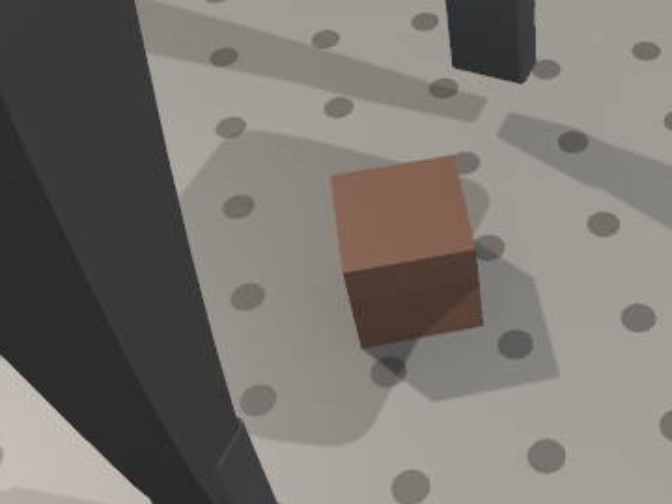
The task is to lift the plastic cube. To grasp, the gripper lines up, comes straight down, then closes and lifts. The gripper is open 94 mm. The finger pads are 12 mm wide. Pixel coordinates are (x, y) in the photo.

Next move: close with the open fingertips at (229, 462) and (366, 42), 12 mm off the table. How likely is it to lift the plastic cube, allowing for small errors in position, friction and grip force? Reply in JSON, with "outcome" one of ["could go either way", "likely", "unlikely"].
{"outcome": "unlikely"}
